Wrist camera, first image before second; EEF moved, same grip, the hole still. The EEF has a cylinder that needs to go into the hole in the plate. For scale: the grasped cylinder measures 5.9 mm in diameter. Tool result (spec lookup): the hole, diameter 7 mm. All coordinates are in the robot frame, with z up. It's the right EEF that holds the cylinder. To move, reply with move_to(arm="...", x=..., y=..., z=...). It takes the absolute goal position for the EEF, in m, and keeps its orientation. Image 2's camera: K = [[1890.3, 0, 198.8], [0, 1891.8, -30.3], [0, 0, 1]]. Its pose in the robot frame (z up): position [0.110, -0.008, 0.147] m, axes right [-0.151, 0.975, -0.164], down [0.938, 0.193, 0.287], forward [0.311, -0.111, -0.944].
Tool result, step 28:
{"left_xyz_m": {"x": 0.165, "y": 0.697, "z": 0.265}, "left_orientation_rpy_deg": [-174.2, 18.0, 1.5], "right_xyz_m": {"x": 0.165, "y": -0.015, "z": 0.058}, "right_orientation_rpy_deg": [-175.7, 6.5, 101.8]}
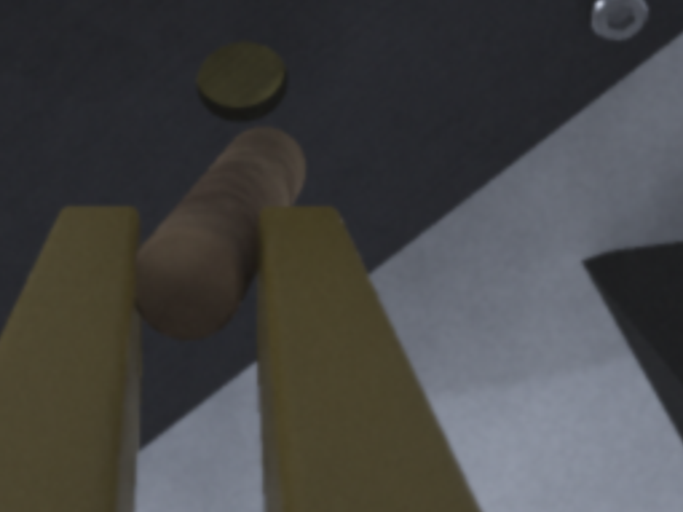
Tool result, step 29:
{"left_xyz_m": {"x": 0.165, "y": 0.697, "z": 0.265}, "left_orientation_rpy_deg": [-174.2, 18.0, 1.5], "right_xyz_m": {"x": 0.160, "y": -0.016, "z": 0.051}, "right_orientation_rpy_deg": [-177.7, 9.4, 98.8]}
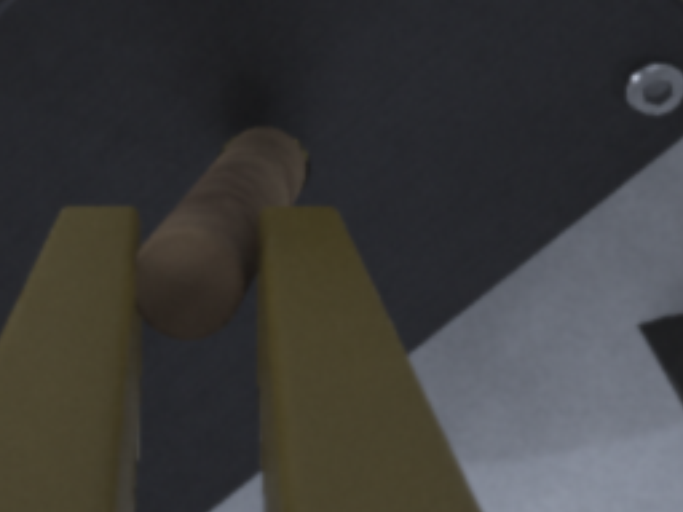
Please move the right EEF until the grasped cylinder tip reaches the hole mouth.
move_to(arm="right", x=0.161, y=-0.016, z=0.048)

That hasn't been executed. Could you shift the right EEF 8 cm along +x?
move_to(arm="right", x=0.240, y=-0.016, z=0.051)
